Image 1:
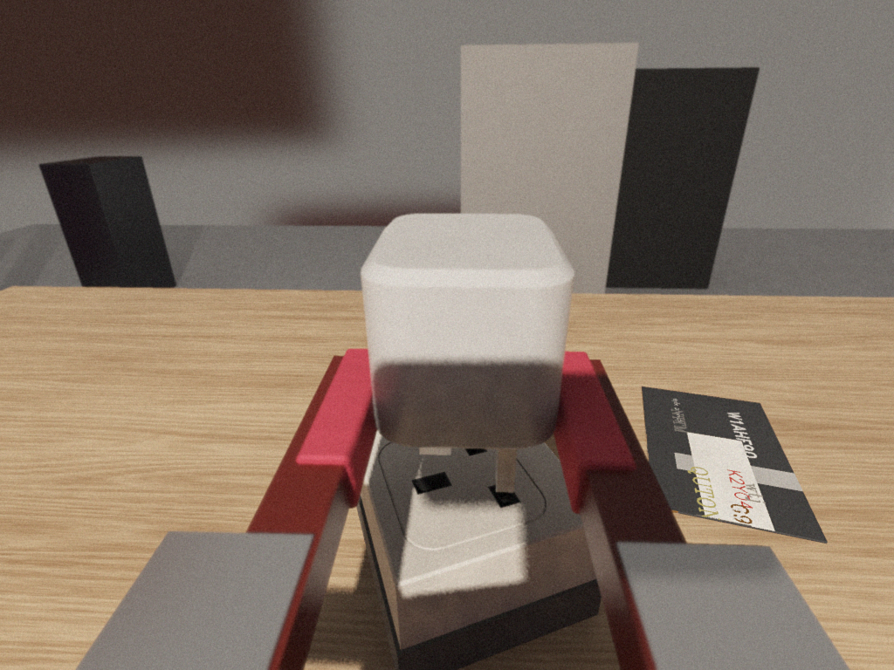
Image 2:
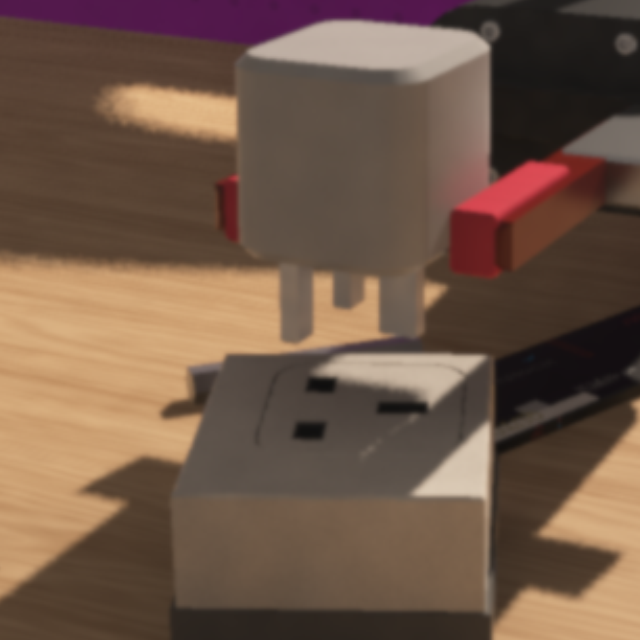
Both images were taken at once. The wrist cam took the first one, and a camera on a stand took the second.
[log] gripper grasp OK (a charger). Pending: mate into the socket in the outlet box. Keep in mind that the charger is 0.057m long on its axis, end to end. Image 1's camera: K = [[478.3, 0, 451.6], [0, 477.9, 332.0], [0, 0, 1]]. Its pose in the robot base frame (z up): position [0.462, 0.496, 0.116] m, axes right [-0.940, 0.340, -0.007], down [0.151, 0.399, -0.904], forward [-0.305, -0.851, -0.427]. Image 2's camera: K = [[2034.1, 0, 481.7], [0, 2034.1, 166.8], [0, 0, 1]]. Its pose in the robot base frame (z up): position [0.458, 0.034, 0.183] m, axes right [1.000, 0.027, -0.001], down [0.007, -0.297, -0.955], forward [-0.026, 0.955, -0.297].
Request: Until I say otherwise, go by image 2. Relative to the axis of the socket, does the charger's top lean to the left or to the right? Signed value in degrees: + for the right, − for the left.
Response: 1
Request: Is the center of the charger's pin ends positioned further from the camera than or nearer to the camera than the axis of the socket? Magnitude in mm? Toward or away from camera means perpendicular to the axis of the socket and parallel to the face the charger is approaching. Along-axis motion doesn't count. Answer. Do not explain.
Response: 6.5 mm further
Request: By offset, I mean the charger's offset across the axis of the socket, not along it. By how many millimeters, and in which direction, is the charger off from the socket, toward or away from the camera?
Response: 6.5 mm away from the camera
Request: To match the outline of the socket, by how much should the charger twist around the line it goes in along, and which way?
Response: Anticlockwise, 22°.
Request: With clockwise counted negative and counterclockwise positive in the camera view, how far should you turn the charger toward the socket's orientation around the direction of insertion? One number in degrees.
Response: +22°
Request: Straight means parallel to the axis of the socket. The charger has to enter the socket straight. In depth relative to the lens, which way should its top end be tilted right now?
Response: Toward the lens
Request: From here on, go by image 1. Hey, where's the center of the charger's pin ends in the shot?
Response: (464, 451)
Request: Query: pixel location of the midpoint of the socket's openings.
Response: (456, 476)
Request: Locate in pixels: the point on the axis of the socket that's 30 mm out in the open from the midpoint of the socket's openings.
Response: (456, 385)
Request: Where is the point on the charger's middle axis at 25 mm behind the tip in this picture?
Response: (465, 369)
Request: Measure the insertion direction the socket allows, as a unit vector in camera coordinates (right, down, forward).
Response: [0.01, 0.90, 0.43]
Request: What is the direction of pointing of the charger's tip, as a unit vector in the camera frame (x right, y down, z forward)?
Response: [0.00, 0.89, 0.46]
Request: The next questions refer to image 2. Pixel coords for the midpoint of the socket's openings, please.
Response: (364, 407)
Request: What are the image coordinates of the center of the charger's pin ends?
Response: (366, 328)
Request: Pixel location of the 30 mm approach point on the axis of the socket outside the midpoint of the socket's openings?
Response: (361, 262)
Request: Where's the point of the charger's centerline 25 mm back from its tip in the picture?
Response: (366, 205)
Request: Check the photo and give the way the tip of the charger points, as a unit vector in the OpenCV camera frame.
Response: [-0.01, 0.97, 0.26]
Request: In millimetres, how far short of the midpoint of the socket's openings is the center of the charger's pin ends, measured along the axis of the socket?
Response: 13.9 mm
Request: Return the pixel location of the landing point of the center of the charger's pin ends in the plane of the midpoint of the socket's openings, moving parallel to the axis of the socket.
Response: (368, 393)
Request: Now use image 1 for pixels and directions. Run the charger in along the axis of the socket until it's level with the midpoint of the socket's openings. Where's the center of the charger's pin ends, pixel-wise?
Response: (464, 492)
